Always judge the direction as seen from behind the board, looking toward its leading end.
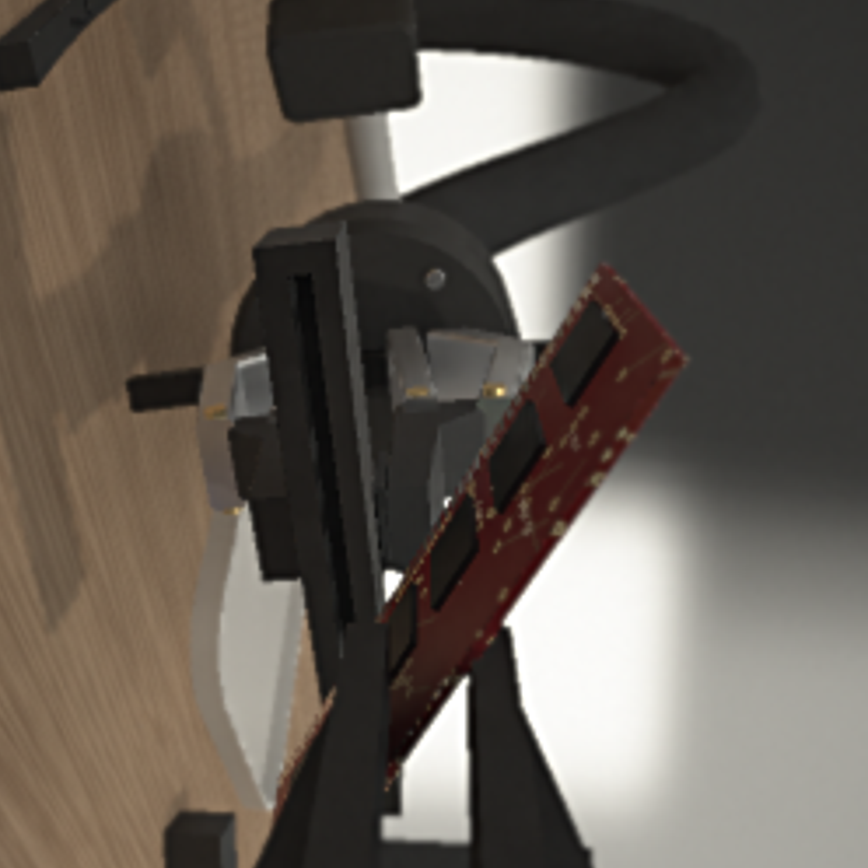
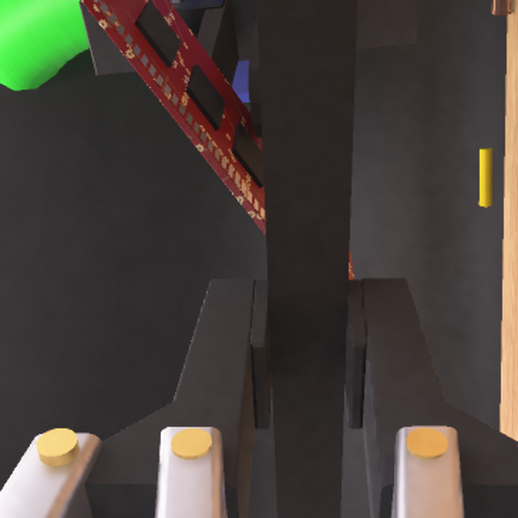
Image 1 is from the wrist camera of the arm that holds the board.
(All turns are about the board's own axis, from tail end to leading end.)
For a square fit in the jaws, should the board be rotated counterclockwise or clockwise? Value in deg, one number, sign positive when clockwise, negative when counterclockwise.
-28
